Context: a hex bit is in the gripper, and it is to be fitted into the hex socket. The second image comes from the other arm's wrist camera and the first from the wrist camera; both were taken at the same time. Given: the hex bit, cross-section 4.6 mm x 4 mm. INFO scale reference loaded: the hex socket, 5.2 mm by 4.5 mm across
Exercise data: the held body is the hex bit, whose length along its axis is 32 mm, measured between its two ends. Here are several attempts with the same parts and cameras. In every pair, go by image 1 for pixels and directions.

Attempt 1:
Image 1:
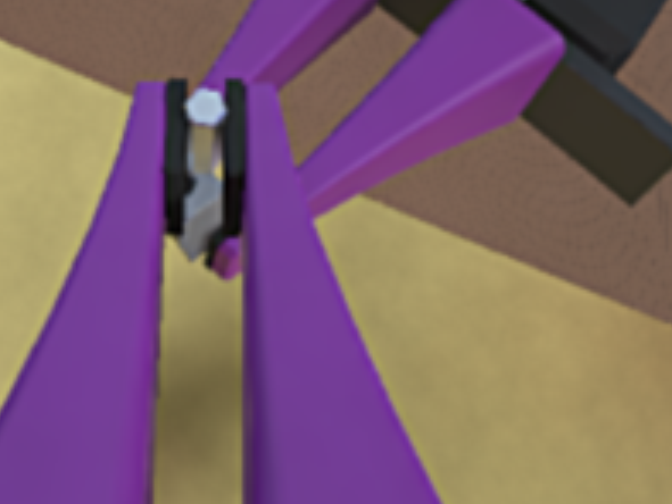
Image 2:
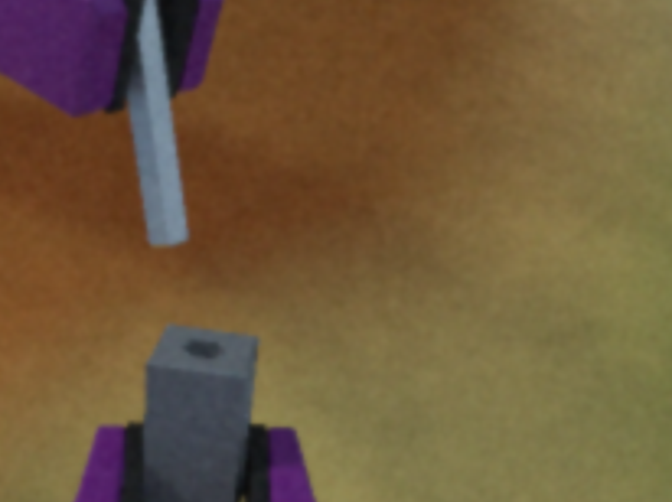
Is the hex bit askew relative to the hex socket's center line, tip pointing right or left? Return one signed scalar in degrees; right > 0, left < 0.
-3
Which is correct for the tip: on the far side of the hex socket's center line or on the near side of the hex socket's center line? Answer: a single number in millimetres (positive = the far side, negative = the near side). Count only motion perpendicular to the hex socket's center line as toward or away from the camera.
-2.7

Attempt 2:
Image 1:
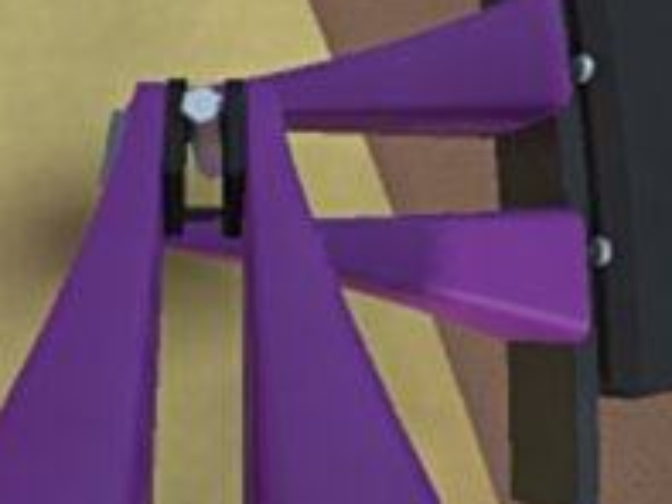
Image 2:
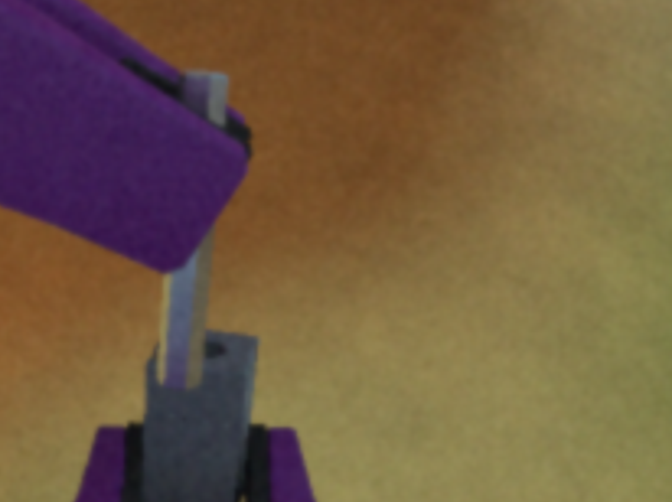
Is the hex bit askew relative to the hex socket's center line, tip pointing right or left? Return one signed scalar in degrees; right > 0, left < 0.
2
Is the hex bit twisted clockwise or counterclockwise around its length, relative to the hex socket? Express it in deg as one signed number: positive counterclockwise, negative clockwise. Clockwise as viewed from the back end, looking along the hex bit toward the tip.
-1
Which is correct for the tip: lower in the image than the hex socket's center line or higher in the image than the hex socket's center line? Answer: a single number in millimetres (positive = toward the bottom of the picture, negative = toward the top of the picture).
2.6

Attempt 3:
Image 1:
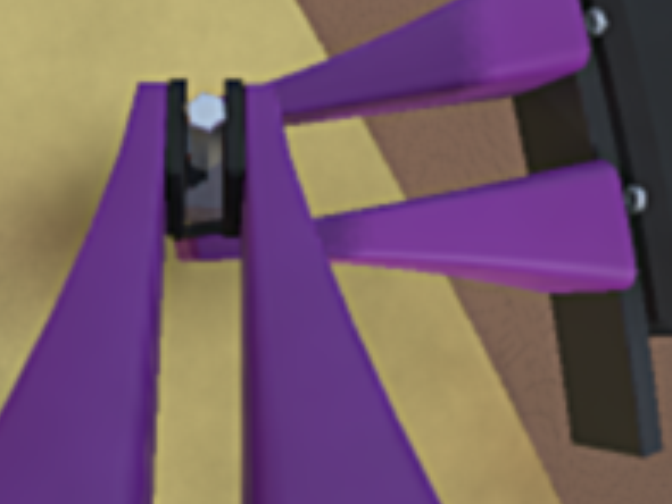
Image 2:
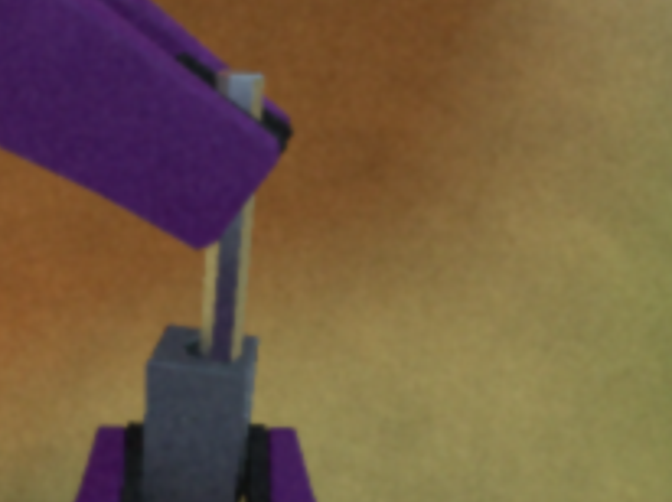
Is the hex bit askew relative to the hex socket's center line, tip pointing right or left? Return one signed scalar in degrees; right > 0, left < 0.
0
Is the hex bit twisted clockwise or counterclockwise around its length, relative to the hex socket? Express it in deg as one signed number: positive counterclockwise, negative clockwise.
11
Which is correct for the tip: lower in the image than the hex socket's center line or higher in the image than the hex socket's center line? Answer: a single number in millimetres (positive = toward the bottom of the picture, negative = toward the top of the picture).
-2.1

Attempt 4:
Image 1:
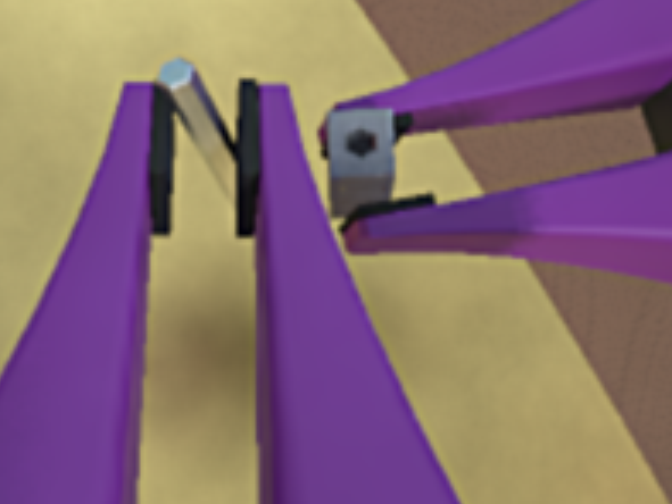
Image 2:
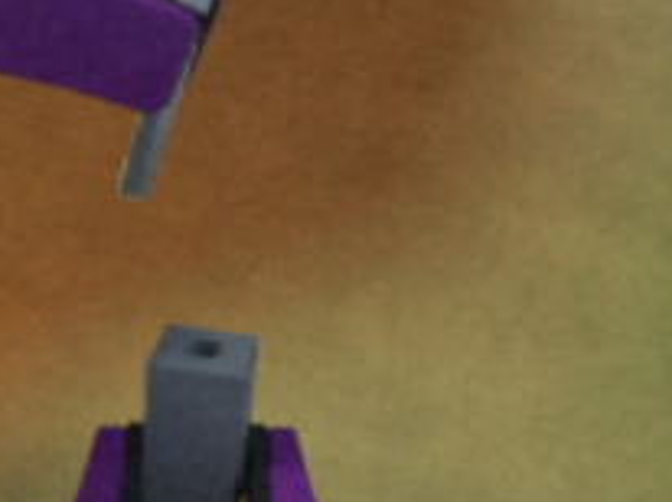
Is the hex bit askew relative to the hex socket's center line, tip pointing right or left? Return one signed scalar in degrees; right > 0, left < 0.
10
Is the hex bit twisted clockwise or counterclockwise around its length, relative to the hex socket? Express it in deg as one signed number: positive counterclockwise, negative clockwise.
-9
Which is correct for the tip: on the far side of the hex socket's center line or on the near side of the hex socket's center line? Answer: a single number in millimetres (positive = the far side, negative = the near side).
-12.6
